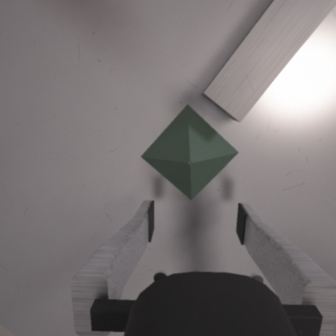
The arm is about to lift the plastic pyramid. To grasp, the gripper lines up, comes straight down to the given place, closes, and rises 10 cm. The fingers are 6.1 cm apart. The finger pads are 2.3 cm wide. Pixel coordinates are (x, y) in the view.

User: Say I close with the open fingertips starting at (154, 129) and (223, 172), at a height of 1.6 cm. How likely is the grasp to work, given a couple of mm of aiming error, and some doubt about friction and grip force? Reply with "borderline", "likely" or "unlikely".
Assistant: unlikely
